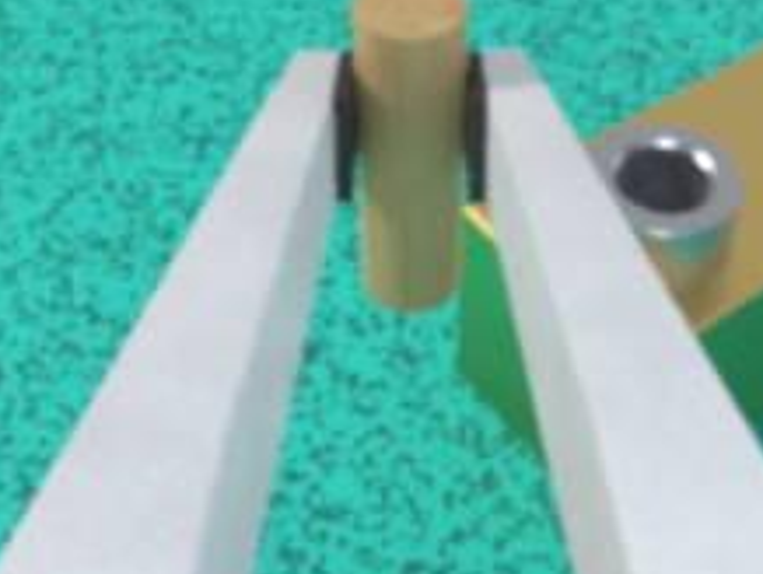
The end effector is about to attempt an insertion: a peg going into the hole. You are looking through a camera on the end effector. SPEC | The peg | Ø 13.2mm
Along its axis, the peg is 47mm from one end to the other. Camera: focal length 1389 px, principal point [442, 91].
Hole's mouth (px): [664, 175]
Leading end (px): [411, 275]
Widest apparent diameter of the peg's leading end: 97 px
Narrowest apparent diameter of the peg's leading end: 74 px
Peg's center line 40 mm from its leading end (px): [410, 50]
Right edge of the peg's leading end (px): [459, 280]
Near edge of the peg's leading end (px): [404, 313]
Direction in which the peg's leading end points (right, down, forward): [-0.01, 0.74, 0.67]
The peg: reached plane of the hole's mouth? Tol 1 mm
Yes
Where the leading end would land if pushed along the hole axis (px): [411, 276]
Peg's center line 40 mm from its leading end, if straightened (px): [410, 50]
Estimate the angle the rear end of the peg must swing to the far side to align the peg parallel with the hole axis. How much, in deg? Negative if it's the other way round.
0
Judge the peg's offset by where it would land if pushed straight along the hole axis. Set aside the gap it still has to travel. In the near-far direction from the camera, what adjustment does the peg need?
Move it farther from the camera.
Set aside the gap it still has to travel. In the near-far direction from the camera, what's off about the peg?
It's too near the camera.
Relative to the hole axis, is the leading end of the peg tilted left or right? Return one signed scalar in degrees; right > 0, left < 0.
0
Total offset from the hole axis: 41.6 mm
